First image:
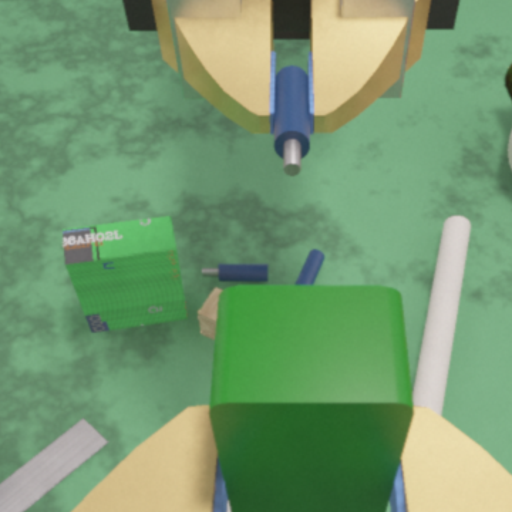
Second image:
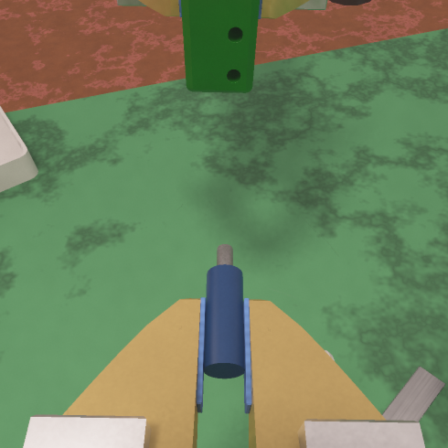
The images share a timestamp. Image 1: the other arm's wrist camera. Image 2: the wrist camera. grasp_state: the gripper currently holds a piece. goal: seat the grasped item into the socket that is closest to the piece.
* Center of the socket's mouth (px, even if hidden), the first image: [279, 433]
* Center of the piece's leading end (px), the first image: [292, 169]
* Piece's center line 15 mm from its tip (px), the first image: [292, 123]
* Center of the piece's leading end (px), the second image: [225, 248]
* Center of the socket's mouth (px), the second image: [233, 76]
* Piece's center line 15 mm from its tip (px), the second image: [224, 305]
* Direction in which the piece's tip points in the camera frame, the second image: [0.01, -0.85, 0.53]
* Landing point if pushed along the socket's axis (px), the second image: [228, 76]
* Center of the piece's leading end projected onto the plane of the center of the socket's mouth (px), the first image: [290, 434]
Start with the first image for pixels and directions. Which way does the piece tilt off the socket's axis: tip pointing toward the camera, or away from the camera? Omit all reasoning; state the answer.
Away
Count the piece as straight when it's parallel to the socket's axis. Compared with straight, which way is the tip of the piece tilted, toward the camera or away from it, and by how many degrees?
Away from the camera, 2.3°
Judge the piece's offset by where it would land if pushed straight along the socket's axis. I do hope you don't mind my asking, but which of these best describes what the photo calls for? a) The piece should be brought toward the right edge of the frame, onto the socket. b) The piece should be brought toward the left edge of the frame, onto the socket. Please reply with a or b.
b
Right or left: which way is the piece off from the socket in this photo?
It's off to the right.
